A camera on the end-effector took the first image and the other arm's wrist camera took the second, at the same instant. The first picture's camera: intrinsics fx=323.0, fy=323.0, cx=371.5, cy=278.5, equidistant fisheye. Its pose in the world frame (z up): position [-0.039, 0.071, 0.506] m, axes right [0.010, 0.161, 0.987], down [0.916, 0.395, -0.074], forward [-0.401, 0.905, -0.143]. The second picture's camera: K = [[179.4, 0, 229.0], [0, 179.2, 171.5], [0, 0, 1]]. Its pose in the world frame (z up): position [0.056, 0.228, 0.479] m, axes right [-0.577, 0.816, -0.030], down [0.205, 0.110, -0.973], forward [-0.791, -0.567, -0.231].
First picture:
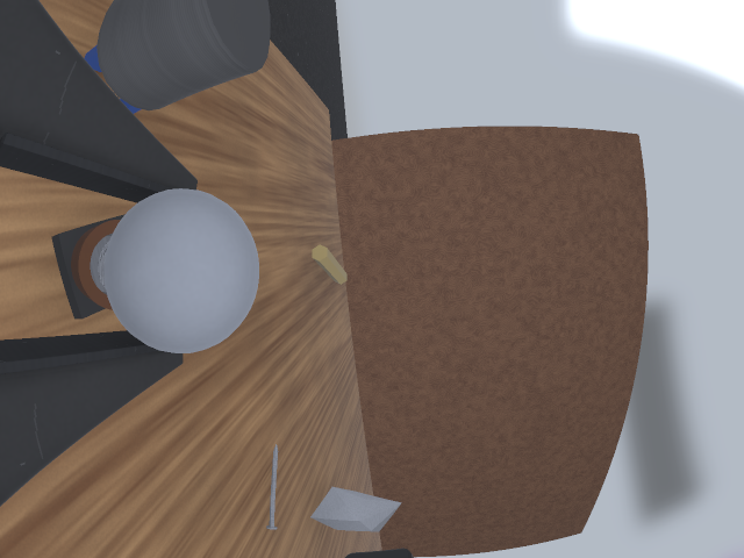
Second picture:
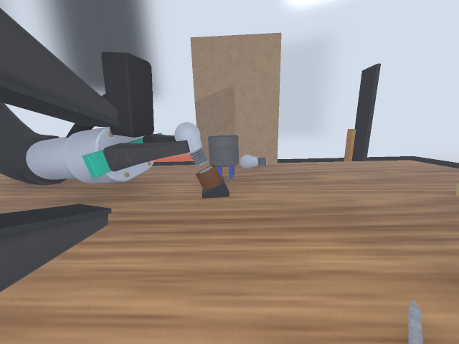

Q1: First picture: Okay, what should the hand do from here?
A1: It's lined up and straight, so push it straight in.
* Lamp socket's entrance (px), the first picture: [119, 265]
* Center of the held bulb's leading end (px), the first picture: [126, 265]
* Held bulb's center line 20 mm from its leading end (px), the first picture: [159, 268]
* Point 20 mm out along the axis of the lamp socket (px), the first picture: [146, 267]
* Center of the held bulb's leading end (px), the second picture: [202, 163]
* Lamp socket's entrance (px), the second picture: [205, 170]
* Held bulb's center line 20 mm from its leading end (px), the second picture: [192, 144]
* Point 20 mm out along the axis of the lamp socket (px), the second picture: [195, 150]
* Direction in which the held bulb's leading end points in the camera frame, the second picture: [0.42, 0.87, 0.25]
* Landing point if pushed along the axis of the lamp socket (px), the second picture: [205, 170]
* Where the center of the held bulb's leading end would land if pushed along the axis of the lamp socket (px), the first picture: [118, 265]
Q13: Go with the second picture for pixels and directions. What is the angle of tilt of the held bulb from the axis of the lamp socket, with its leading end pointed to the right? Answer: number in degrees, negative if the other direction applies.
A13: 0
